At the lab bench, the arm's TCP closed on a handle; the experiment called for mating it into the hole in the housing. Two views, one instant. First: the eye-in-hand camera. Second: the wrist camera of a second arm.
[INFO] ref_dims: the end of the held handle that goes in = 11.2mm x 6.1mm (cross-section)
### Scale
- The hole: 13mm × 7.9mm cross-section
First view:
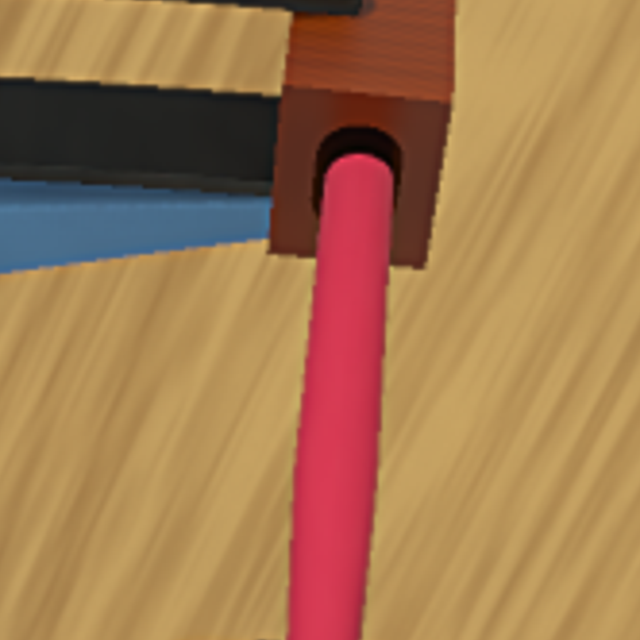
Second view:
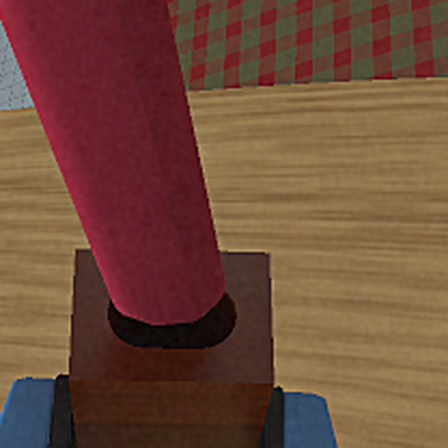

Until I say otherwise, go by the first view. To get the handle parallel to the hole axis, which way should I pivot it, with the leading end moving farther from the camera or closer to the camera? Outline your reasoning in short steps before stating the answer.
If it were straight, the handle would be seen about 40° from end-on
It's seen about 29° from end-on
Its tail end leans 40 - 29 = 11° closer to the camera, so its leading end points farther from the camera
Answer: closer

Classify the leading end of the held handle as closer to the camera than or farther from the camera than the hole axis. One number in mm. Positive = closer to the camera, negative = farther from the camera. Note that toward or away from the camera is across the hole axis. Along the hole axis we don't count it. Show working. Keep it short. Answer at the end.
The first view: leading end at x=359, y=187, hole at x=356, y=180
The second view: leading end at x=174, y=307, hole at x=172, y=313
Let g be the gap along the axis, d the offset away from the first view's camera, and s the offset to the right in the first view
s ≈ 0.3 mm
In the first view it looks 0.6 mm out along the axis: 0.63 g + 0.77 d = 0.6
In the second view it looks 0.1 mm across the axis (right is positive): 1.0 d - 0.09 s = 0.1
Solving: g = 0.8 mm, d = 0.1 mm
Answer: -0.1
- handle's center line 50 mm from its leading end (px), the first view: x=331, y=536
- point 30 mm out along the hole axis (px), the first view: x=338, y=416
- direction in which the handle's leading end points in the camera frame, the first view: [0.01, -0.71, 0.70]
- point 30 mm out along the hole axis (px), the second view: x=184, y=127
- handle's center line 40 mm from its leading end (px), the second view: x=92, y=38
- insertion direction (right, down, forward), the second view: [-0.07, 0.36, 0.93]
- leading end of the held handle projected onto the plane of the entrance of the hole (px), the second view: x=173, y=311
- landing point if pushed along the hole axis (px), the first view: x=359, y=182

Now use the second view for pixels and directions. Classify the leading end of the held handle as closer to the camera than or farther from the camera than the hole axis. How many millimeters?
farther, 0.3 mm
